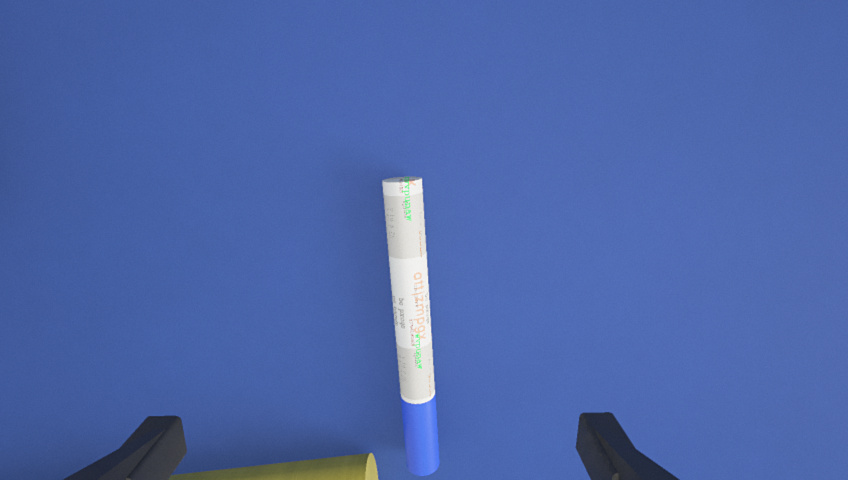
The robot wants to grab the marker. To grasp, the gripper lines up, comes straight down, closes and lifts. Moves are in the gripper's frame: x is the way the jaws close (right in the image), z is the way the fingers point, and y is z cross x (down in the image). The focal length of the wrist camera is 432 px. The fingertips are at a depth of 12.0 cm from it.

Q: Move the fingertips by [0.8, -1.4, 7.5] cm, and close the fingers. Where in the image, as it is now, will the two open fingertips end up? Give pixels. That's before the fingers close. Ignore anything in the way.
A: [287, 286] and [536, 285]

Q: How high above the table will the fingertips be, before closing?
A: 0.7 cm

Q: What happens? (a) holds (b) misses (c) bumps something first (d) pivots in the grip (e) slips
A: a

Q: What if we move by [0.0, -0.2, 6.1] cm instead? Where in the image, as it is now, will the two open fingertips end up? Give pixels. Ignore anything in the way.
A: [261, 325] and [525, 324]

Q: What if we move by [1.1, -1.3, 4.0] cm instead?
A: [267, 324] and [570, 322]
